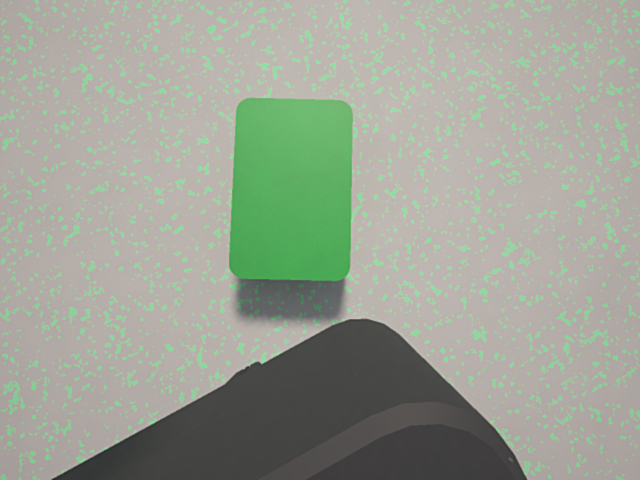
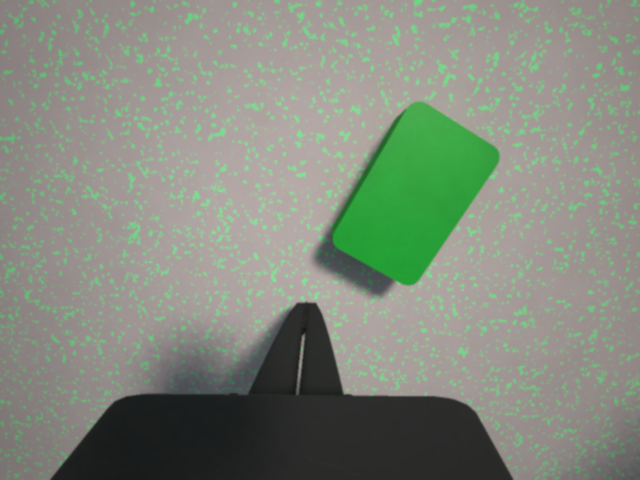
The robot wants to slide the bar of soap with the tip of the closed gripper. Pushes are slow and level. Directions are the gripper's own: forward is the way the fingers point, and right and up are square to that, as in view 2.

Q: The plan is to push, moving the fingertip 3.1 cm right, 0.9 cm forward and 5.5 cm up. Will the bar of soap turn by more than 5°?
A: Yes.

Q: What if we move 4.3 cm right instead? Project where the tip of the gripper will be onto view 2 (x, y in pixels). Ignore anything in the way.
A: (382, 305)

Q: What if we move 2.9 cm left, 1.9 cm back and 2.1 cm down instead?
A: (251, 359)

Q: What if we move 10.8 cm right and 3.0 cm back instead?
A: (536, 344)

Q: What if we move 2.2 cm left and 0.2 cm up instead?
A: (267, 302)
